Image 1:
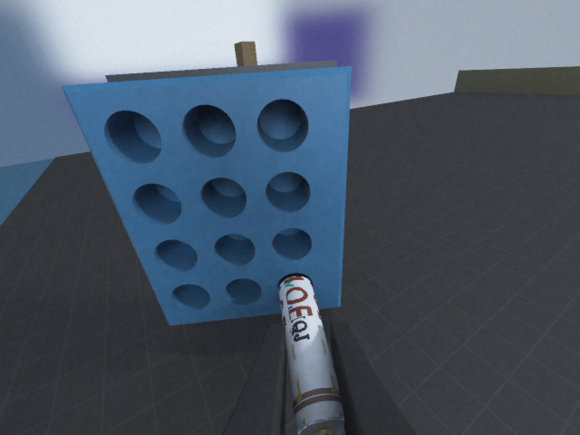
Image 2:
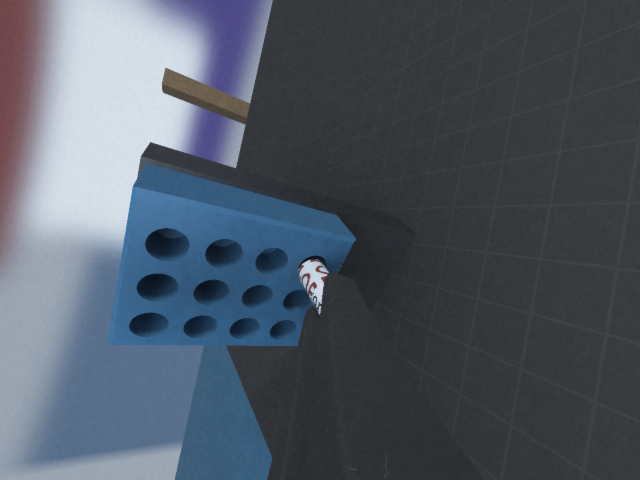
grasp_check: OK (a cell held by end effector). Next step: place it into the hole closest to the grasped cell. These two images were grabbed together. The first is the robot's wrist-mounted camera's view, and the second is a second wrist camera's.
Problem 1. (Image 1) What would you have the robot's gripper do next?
Swing the cell's rear end 3.1° left and 3.1° toward the camera, pivoting on its tip. Move the cell 2.0 mm away from the camera. Then push it straight in.
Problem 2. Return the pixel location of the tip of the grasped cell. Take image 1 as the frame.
[295, 287]
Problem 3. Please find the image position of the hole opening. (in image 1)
[295, 286]
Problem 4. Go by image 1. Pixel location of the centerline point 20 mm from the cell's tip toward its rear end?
[303, 329]
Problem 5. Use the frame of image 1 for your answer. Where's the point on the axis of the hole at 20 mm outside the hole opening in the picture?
[299, 325]
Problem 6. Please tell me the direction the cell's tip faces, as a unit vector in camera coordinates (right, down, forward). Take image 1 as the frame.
[-0.15, -0.52, 0.84]
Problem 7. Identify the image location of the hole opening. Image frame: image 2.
[312, 268]
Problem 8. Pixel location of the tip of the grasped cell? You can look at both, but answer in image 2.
[310, 270]
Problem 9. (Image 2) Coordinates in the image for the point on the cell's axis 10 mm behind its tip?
[318, 282]
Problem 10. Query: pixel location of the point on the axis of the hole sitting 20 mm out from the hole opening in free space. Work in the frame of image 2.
[325, 293]
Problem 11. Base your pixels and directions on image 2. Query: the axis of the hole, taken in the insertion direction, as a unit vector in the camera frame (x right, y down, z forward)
[-0.33, -0.50, 0.80]
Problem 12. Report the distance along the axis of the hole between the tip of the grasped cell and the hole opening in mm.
2.5 mm
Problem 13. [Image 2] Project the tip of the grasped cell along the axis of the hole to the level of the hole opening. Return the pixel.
[309, 267]
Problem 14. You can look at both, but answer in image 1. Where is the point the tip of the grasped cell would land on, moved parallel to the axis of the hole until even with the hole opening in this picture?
[294, 283]
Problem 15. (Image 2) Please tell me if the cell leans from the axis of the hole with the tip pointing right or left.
left
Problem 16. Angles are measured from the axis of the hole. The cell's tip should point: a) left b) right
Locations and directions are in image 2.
b
